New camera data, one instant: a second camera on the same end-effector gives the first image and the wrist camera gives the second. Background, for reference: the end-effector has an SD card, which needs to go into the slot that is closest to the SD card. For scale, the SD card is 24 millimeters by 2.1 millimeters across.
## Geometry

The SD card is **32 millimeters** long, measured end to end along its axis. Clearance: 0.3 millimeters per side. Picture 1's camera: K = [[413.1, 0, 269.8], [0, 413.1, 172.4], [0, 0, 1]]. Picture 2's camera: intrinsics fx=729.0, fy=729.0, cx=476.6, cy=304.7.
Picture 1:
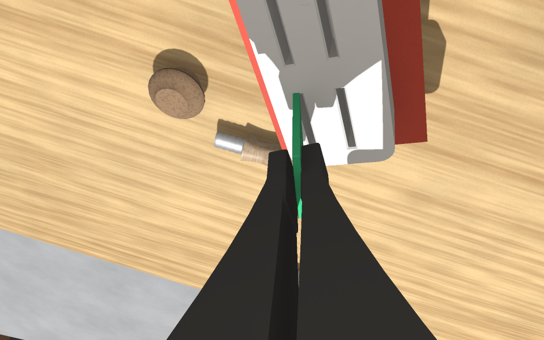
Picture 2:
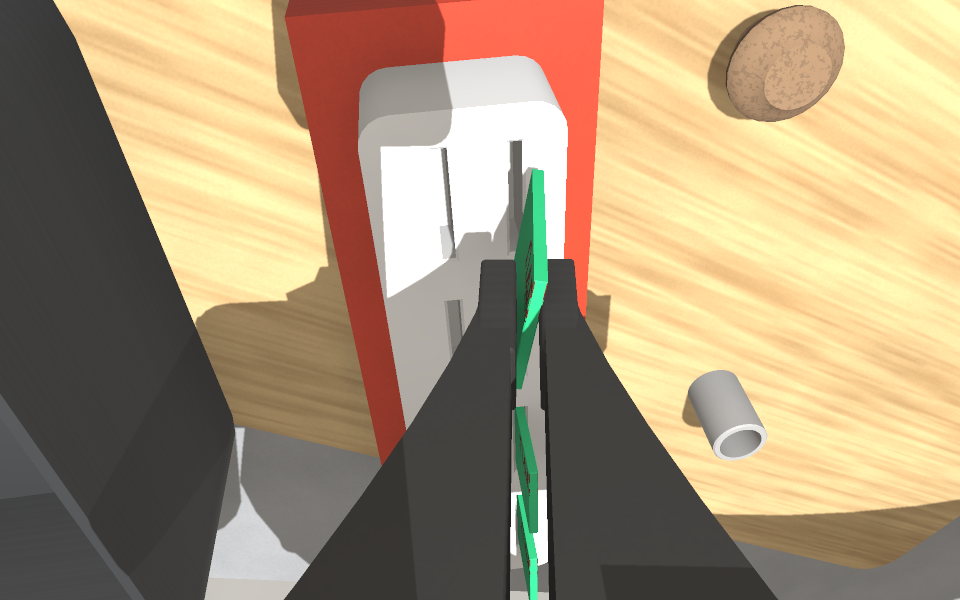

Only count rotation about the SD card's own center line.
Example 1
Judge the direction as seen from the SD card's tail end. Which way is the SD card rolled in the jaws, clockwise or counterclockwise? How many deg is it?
10 degrees clockwise

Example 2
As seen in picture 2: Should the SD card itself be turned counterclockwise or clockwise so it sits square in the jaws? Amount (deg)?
10 degrees counterclockwise

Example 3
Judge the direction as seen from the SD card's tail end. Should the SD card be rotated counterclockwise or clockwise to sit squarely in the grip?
Counterclockwise
